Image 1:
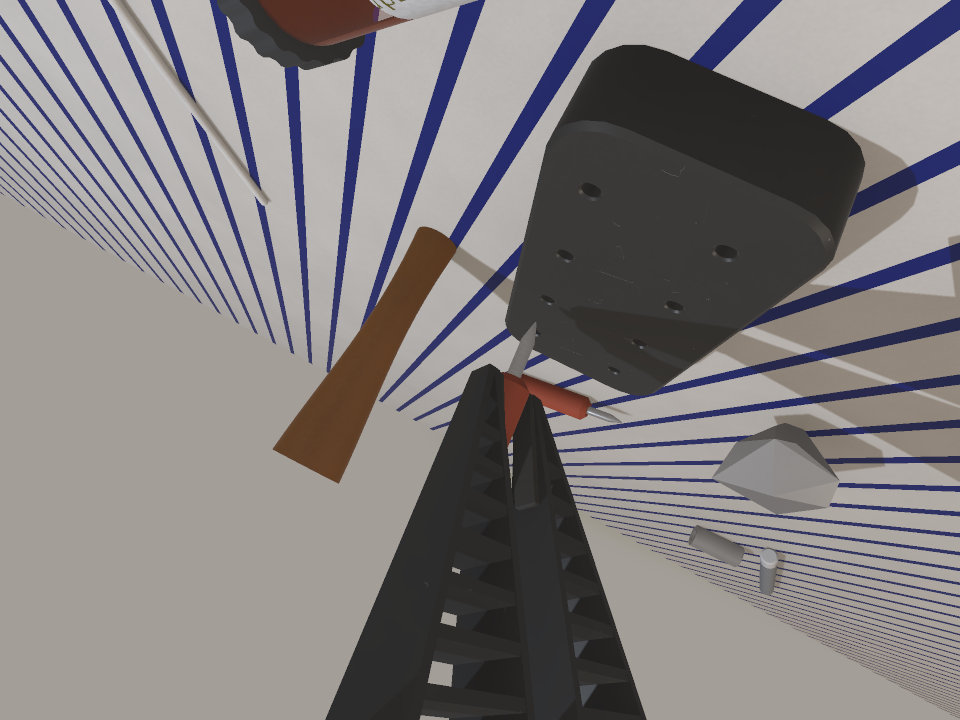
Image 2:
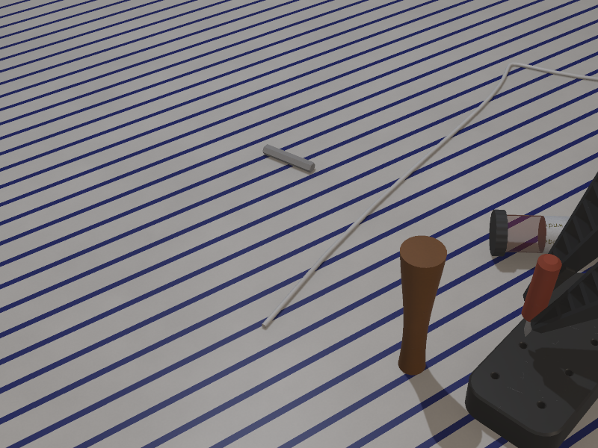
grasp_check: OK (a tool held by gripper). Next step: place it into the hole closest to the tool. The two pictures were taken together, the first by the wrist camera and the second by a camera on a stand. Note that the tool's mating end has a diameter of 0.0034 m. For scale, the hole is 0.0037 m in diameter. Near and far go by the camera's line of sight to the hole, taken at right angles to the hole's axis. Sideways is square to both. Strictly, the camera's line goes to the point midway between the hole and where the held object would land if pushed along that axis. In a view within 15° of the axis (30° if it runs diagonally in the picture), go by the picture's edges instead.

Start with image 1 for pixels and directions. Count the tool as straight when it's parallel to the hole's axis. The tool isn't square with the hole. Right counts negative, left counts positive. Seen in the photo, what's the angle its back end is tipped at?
-4°
